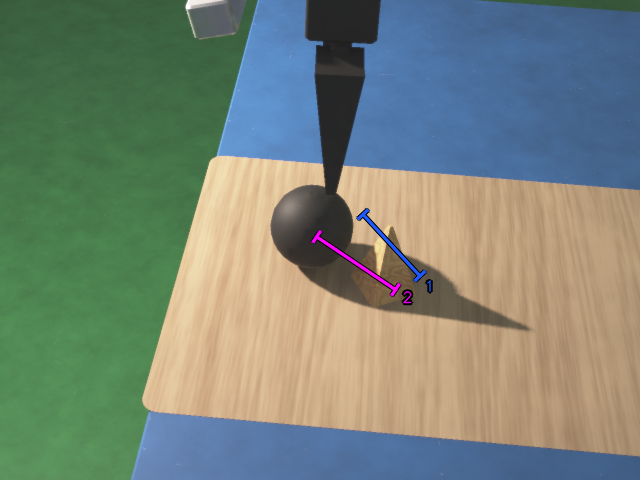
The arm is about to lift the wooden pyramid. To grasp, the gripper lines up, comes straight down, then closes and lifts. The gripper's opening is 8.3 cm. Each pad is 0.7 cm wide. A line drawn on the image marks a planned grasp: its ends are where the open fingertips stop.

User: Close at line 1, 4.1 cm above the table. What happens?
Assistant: It's held firmly, and lifts cleanly.
